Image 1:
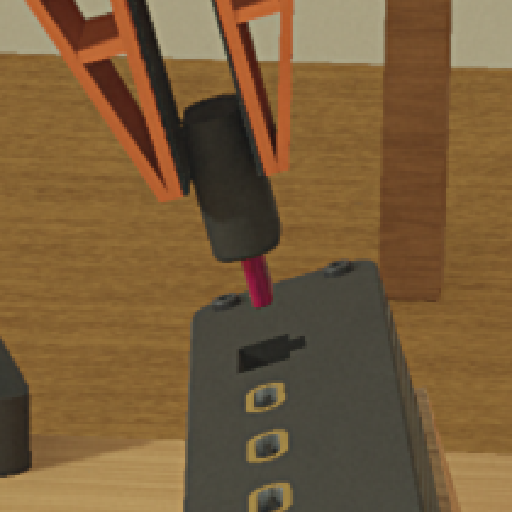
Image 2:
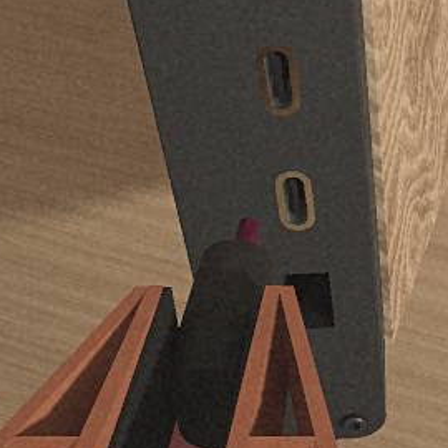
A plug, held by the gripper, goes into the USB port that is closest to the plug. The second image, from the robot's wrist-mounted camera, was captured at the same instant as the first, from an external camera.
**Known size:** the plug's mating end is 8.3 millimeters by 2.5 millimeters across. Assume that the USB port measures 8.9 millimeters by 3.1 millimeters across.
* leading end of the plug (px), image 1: (263, 297)
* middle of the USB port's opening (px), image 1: (265, 397)
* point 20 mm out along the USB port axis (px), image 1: (218, 248)
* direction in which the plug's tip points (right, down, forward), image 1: [0.26, 0.88, 0.40]
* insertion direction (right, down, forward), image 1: [0.29, 0.89, 0.36]
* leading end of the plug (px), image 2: (250, 242)
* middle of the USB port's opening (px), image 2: (295, 201)
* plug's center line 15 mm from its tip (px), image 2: (228, 338)
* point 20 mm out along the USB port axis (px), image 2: (282, 311)
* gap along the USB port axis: 13.8 mm
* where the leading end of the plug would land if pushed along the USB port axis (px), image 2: (262, 171)
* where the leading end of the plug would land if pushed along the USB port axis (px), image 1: (296, 401)
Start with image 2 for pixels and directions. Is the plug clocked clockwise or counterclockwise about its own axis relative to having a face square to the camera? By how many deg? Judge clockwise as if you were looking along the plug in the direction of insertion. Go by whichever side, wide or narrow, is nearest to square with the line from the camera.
15 deg counterclockwise
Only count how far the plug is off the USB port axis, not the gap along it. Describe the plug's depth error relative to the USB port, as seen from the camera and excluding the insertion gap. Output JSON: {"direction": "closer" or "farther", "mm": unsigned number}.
{"direction": "closer", "mm": 4.6}
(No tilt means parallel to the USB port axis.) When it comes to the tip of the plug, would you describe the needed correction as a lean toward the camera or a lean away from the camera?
Toward
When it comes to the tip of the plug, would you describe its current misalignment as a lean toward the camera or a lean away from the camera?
Away
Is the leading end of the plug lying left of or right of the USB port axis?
left
